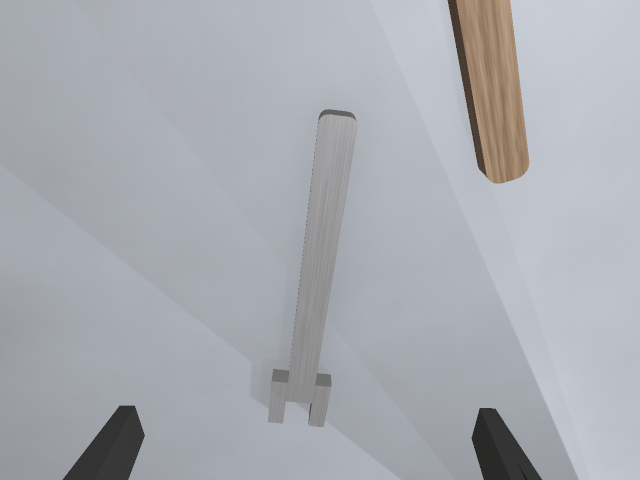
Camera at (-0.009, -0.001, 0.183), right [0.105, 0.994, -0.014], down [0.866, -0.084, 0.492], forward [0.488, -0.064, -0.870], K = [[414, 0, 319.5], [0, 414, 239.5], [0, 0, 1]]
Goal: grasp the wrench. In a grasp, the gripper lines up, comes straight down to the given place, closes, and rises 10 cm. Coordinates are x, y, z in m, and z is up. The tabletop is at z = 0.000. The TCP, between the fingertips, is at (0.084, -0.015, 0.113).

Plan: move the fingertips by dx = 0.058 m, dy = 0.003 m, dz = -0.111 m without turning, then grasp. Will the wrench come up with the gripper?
Yes
